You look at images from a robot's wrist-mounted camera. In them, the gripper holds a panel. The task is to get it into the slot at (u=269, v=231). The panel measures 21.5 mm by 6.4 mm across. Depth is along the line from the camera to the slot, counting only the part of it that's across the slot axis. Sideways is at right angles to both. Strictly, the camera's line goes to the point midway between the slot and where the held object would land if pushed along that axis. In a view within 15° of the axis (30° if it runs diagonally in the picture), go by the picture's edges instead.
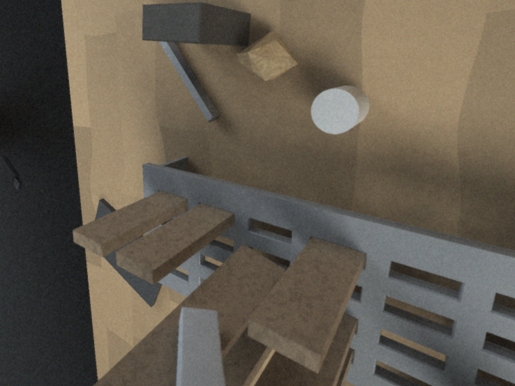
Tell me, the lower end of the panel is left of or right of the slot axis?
right
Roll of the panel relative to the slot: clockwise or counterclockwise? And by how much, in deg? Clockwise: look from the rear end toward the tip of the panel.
13.2° clockwise
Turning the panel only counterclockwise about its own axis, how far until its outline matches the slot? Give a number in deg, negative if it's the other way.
+13.2
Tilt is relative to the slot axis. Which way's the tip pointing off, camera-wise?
Toward the camera.
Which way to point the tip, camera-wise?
Away from the camera.
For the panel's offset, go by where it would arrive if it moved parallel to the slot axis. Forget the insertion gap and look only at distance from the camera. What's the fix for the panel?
Move it toward the camera.
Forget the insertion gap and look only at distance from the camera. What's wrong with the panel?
Too far from the camera.
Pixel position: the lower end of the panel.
(261, 261)
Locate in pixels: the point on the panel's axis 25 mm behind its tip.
(234, 292)
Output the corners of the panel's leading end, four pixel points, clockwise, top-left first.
(243, 243), (285, 269), (281, 279), (240, 254)
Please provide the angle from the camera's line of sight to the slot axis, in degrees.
35.9
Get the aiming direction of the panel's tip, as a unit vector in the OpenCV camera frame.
[0.61, -0.22, 0.76]
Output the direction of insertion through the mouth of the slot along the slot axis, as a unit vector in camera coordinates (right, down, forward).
[0.60, -0.19, 0.78]
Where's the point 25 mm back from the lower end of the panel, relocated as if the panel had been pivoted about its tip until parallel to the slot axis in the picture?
(234, 290)
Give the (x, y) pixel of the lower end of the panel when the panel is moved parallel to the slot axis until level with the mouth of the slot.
(272, 250)
